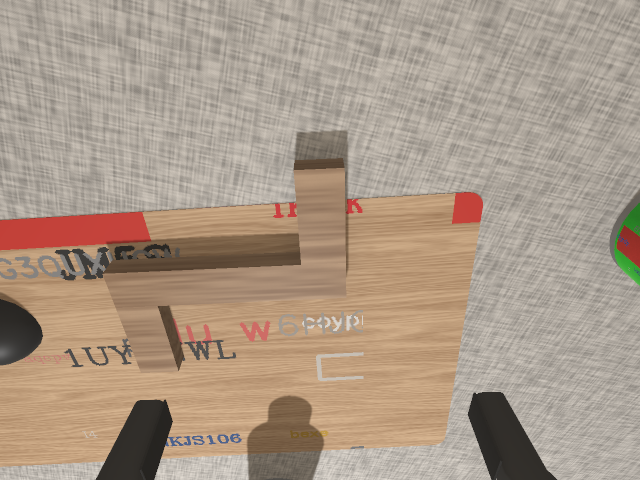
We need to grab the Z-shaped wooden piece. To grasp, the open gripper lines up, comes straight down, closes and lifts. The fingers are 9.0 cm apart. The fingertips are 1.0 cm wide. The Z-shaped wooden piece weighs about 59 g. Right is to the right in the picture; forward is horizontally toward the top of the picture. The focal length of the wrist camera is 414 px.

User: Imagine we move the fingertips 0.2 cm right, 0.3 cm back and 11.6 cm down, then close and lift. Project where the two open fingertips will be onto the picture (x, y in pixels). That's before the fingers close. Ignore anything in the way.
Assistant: (237, 227) and (402, 223)

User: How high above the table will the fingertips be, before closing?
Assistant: 1.7 cm

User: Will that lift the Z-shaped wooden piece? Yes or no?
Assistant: No

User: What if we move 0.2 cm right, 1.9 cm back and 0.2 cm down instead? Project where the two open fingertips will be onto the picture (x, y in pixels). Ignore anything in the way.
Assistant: (188, 440) and (463, 433)

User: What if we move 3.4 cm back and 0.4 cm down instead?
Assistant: (192, 461) and (449, 454)

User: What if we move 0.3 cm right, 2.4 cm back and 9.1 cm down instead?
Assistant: (235, 286) and (409, 283)

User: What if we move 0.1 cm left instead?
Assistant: (167, 411) and (467, 404)
